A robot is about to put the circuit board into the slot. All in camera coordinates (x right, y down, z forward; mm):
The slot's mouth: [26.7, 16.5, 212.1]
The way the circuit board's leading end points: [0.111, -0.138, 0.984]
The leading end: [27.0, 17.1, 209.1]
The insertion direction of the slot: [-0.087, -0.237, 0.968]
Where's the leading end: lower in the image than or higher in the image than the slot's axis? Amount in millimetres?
higher, 0.1 mm
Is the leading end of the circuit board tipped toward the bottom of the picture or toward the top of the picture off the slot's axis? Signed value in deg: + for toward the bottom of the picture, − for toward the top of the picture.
6
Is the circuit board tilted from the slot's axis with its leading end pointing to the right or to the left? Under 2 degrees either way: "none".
right
